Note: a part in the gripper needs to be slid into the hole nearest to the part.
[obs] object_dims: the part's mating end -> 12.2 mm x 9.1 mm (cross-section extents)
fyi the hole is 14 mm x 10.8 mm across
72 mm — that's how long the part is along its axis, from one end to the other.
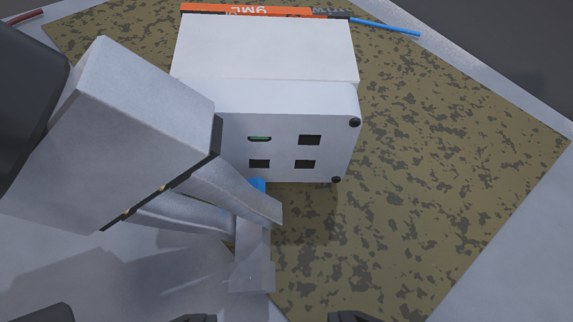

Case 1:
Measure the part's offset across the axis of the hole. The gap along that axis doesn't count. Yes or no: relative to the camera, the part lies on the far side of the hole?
Yes

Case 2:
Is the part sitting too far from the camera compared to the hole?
Yes

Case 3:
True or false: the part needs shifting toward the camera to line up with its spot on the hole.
True

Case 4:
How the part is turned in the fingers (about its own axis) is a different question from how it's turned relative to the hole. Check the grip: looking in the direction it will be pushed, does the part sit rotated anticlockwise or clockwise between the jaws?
It sits rotated clockwise between the jaws.

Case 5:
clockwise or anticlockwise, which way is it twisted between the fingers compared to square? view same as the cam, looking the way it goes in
clockwise

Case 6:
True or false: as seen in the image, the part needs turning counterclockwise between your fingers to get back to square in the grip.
True

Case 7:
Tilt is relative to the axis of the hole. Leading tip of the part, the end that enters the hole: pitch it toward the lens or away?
Away

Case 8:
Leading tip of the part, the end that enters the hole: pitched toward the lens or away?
Toward the lens

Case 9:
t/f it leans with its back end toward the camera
false

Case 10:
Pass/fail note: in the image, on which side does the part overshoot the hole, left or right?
Left

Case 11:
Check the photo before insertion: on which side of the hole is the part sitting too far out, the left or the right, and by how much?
The left, 3.2 mm

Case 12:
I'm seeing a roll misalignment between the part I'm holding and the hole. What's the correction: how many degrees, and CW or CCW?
33° CW
